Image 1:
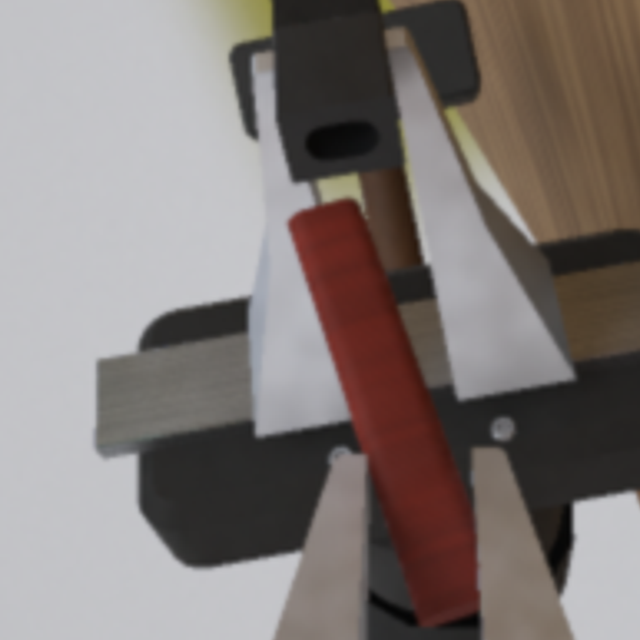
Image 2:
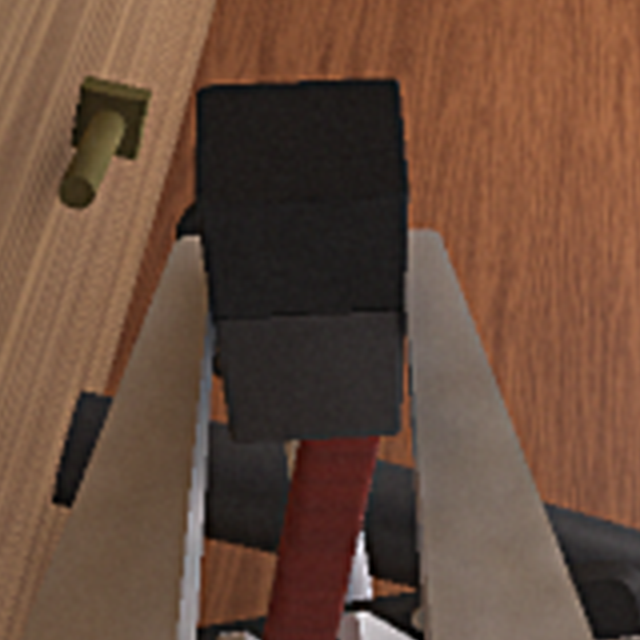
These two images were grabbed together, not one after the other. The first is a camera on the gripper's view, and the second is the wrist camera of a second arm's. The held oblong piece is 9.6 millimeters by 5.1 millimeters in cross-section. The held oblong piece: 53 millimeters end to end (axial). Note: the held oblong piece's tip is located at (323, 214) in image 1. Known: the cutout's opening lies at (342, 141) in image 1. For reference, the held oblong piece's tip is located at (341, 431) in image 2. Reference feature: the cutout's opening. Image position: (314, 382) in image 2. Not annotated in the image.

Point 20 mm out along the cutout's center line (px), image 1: (351, 229)
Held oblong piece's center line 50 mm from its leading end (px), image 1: (453, 585)
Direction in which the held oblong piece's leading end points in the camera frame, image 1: [-0.33, -0.83, 0.46]
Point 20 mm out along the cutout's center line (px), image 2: (319, 471)
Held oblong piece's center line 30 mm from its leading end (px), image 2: (305, 607)
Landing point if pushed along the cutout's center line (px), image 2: (337, 322)
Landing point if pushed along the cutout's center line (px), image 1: (315, 105)

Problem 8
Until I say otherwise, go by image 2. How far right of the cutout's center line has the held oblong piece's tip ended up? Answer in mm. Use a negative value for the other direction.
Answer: 2.7

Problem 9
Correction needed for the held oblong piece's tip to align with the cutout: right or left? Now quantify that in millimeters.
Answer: Left, 2.7 mm

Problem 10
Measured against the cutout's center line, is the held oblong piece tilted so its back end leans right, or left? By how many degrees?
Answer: Left, 10°

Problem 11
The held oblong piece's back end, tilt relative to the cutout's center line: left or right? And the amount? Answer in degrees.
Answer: Left, 10°

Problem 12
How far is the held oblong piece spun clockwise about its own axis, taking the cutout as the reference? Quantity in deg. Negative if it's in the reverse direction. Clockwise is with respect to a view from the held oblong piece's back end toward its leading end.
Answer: 2

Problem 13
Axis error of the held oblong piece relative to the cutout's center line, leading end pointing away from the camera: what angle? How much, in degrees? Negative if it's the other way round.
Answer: 19

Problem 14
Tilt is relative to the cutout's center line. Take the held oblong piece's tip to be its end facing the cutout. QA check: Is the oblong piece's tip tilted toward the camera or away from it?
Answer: The tip is tilted 19° away from the camera.

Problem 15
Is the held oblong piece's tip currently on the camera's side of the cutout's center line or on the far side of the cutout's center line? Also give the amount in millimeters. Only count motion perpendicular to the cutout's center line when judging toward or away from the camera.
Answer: Far side, 6.9 mm
